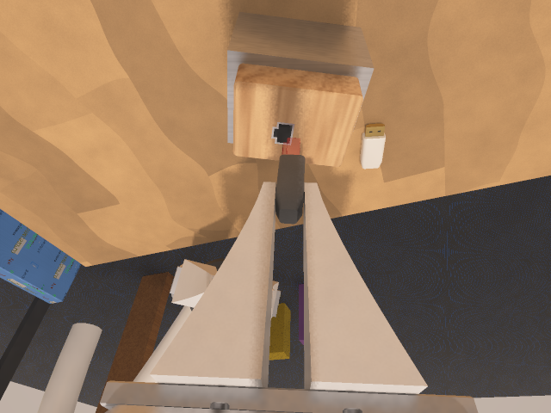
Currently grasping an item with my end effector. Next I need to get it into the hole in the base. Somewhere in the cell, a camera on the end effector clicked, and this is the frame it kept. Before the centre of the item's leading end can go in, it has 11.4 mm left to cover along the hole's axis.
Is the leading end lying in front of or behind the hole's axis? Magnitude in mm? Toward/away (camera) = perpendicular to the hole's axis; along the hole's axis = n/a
In front, 1 mm

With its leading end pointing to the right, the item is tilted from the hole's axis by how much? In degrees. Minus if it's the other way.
2

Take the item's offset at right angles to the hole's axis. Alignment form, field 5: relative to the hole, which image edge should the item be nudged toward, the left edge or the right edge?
Left edge

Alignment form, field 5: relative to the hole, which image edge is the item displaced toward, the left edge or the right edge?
Right edge

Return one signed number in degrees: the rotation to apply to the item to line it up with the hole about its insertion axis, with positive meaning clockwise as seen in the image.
7

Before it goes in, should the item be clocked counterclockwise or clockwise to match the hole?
clockwise

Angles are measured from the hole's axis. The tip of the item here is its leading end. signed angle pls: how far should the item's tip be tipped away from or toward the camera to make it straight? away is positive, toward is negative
+3°

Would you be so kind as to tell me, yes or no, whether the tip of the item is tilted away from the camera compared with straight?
No

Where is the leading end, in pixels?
x=293, y=146

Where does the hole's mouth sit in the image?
x=284, y=133

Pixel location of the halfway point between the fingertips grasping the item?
x=290, y=188

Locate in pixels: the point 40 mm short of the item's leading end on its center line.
x=289, y=205

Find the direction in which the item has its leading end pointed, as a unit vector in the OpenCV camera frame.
[0.09, -0.78, 0.62]

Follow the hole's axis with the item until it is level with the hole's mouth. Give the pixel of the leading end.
x=293, y=133
